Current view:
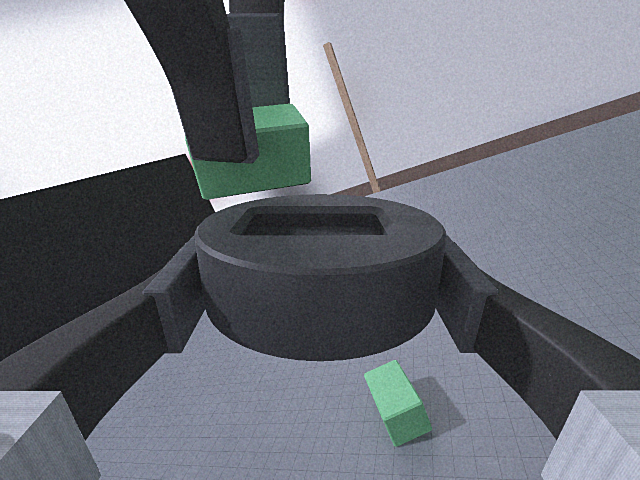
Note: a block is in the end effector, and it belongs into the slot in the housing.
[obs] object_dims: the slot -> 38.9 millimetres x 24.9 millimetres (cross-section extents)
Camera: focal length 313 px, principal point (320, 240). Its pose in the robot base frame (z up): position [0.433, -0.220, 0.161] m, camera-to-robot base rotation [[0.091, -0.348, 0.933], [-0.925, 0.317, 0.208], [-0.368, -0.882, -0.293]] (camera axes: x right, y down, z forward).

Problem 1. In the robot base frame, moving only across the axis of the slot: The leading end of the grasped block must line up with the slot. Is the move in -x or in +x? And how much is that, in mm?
26.1 mm -x
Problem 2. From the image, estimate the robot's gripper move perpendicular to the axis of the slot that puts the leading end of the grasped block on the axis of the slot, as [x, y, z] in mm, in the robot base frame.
[-26.1, -22.6, -8.9]
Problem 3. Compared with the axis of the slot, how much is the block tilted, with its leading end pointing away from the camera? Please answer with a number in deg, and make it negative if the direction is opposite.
19.1
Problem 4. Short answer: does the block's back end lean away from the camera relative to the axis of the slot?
No
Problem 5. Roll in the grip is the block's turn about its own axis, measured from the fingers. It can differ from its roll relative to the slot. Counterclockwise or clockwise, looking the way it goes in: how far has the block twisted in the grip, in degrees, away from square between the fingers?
counterclockwise, 25.7 degrees
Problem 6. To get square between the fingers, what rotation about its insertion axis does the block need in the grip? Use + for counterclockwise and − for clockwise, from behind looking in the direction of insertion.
-25.7°
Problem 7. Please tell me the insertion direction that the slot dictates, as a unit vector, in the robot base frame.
[0.00, 0.37, -0.93]
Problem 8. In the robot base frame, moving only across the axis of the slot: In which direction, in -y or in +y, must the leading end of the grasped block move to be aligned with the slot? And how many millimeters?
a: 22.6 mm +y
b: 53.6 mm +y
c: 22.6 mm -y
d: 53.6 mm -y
c
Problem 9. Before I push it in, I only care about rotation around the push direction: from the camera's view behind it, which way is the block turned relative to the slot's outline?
Counterclockwise
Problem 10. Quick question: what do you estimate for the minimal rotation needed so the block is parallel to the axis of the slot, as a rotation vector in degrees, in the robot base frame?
[-1, 18, 7]
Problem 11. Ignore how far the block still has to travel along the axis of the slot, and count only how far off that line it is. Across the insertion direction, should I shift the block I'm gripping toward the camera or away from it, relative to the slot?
I should shift it toward the camera.
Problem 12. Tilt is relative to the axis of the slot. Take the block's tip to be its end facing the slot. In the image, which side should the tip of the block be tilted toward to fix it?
Left
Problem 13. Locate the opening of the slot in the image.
(314, 218)
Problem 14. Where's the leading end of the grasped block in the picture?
(255, 177)
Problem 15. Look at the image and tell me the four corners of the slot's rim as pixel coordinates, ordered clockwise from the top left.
(255, 207), (375, 207), (391, 232), (235, 232)
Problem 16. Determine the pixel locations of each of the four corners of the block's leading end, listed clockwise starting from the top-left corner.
(205, 171), (296, 158), (309, 183), (205, 200)
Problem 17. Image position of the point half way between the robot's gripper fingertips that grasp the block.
(248, 133)
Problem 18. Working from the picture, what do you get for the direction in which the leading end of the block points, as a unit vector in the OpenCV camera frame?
[0.02, 0.77, 0.64]
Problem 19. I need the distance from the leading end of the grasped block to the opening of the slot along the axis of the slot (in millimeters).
7.2
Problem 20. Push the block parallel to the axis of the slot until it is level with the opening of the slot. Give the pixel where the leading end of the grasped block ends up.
(256, 196)
